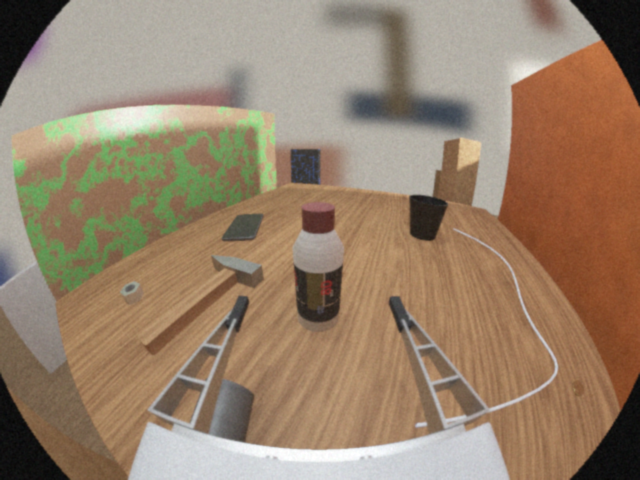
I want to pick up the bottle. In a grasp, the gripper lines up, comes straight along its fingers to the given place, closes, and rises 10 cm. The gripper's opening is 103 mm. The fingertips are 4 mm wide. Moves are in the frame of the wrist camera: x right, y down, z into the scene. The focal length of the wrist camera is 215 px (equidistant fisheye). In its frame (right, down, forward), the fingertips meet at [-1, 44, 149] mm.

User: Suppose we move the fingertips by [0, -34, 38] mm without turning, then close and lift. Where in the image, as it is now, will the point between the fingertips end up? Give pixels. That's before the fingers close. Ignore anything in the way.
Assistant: [318, 251]

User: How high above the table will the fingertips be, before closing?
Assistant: 87 mm

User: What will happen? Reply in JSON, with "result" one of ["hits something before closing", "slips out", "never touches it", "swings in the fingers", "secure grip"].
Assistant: {"result": "secure grip"}

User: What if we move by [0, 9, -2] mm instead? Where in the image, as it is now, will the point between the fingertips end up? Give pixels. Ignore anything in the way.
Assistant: [318, 314]

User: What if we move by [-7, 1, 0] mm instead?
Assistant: [308, 303]

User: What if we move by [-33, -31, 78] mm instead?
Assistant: [288, 252]

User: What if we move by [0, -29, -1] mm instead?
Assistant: [318, 261]
